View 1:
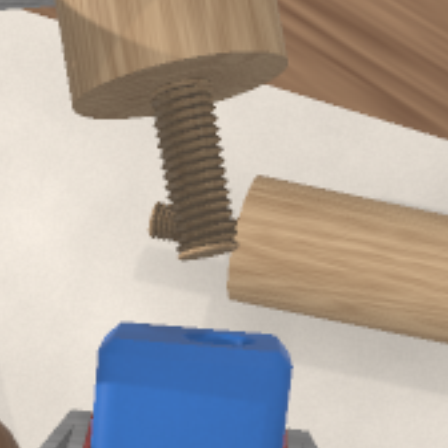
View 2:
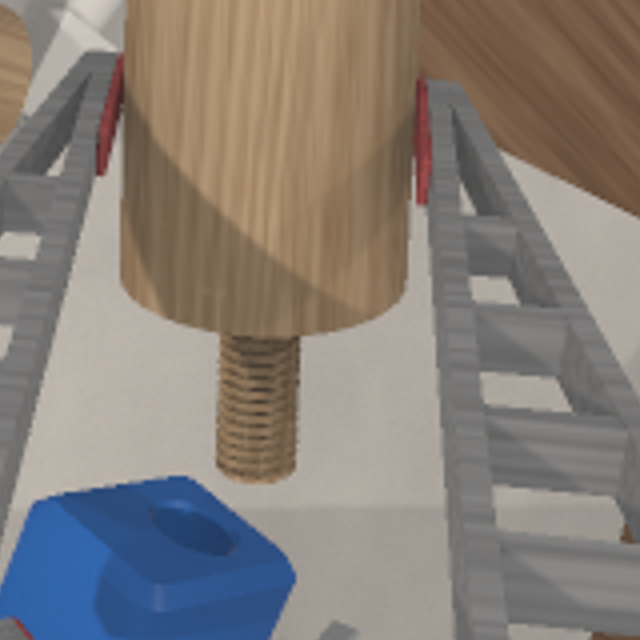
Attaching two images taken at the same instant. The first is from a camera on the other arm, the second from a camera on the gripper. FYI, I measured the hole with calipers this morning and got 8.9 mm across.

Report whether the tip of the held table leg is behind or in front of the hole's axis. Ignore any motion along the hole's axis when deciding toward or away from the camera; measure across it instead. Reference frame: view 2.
in front
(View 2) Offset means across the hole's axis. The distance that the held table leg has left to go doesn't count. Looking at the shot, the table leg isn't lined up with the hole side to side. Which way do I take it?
Left
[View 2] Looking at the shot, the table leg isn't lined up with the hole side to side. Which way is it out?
Right
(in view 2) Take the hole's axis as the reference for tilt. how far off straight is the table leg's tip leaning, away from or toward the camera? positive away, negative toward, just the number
+7°
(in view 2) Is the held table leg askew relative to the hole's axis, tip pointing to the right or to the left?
right
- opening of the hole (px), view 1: (219, 338)
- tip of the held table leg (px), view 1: (208, 254)
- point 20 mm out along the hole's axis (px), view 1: (235, 179)
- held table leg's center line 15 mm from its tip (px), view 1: (187, 132)
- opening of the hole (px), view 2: (194, 527)
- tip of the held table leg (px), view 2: (255, 466)
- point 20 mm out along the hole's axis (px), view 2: (265, 357)
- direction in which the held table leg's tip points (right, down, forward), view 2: [0.00, 0.91, 0.42]
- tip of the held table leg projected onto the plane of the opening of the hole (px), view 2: (215, 560)
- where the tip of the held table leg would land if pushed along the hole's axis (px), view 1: (199, 343)
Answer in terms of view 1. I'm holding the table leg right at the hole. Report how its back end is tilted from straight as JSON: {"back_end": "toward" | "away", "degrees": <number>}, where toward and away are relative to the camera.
{"back_end": "away", "degrees": 12}
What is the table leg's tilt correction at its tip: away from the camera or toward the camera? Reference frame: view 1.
The tip needs 12° away from the camera.
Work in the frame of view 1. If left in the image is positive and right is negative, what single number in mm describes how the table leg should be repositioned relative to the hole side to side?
-2.4 mm
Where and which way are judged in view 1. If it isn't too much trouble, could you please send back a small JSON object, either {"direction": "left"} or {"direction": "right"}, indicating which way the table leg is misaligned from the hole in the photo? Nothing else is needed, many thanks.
{"direction": "left"}
